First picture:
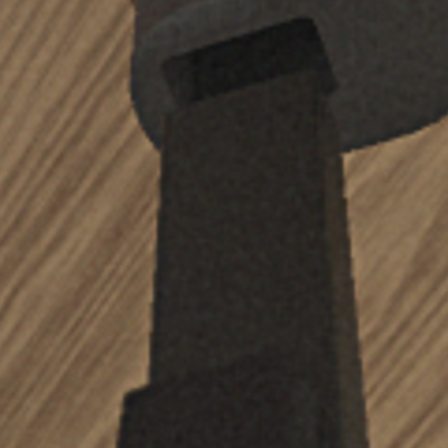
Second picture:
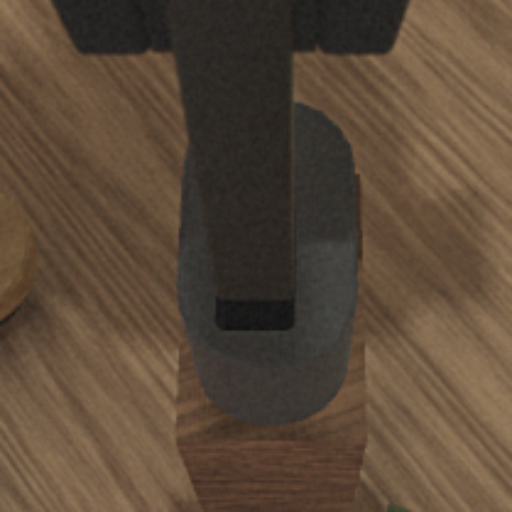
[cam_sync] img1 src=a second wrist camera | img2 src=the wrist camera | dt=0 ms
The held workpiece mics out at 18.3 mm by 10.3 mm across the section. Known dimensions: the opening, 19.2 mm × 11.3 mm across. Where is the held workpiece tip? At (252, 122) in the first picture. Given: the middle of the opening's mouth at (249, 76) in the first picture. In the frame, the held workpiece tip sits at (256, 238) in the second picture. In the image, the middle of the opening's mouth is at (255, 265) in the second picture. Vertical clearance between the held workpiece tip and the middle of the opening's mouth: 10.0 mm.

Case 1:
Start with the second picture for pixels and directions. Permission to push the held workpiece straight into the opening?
Yes. It's lined up and straight, so guide it straight in.
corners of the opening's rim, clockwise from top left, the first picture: (156, 61), (311, 13), (341, 91), (190, 137)
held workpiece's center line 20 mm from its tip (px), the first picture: (253, 222)
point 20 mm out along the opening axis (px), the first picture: (250, 168)
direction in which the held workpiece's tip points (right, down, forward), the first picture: [-0.01, -0.54, 0.84]
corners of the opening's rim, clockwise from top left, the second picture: (218, 204), (295, 204), (295, 330), (214, 330)
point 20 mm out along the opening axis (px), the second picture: (250, 209)
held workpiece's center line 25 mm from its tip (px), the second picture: (249, 156)
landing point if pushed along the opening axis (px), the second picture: (258, 265)
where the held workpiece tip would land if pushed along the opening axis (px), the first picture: (251, 78)
